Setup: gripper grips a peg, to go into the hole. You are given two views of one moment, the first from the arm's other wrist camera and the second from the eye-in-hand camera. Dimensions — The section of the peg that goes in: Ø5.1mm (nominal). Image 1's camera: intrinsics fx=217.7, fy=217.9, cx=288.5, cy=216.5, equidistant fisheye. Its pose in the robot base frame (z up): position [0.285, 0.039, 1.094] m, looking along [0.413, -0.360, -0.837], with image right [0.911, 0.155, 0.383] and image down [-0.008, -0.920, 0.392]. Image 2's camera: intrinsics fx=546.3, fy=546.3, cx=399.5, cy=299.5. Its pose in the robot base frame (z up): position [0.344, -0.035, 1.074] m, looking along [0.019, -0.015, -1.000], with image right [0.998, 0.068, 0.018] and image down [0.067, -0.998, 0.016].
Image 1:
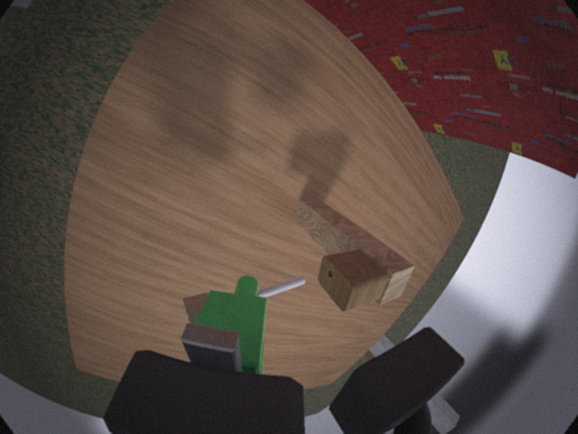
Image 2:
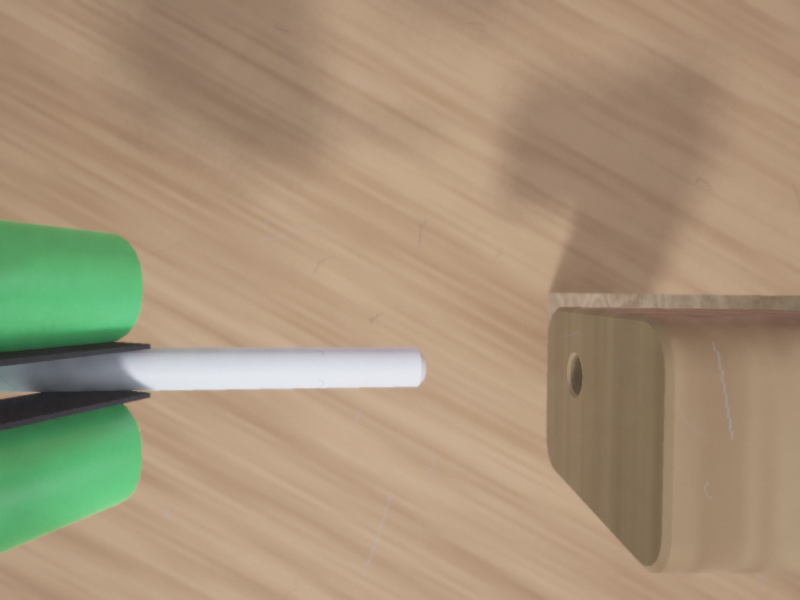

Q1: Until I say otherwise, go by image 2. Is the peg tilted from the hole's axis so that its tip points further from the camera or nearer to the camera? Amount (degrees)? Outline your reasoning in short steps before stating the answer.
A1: If it were straight, the peg would be seen about 87° from end-on
It's seen about 76° from end-on
Its tail end leans 87 - 76 = 11° nearer to the camera, so its tip points further from the camera
Final answer: 11° further

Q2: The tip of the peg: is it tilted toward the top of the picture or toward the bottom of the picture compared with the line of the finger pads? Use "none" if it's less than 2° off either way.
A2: none

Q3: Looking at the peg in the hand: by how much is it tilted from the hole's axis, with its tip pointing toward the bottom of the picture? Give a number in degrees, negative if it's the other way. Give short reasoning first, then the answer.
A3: Tip at (422, 366)
30 mm back along its center line: (184, 368)
If it were straight, that would be at (196, 364)
The difference has a component of 4.3 px toward the bottom of the picture
At about 7.92 px/mm, that's 4.3 / 7.92 = 0.5 mm
Its tail end leans asin(0.5 / 30) = 1° that way, so its tip points toward the top of the picture
Final answer: -1

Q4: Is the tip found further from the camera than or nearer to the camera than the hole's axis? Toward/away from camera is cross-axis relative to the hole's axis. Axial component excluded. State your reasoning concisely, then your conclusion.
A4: Image 2: tip at (422, 366), hole at (574, 374)
Image 1: tip at (303, 279), hole at (329, 274)
Let g be the gap along the axis, d the offset away from image 2's camera, and s the offset downward in image 2
s ≈ -0.9 mm
In image 2 it looks 19.3 mm out along the axis: 0.95 g + 0.32 d = 19.3
In image 1 it looks 0.0 mm across the axis (down is positive): -0.57 d + 0.82 s = 0.0
Solving: g = 20.8 mm, d = -1.3 mm
Final answer: Nearer
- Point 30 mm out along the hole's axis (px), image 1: (289, 282)
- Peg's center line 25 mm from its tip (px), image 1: (269, 291)
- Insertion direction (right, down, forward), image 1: [0.92, -0.06, 0.39]
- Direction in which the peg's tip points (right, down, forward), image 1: [0.83, -0.12, 0.55]
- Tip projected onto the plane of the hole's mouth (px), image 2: (577, 368)
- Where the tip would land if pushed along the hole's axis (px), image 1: (331, 273)

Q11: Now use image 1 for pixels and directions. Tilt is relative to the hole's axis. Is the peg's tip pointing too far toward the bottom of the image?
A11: No

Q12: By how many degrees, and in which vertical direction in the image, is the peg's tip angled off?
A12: 7° up
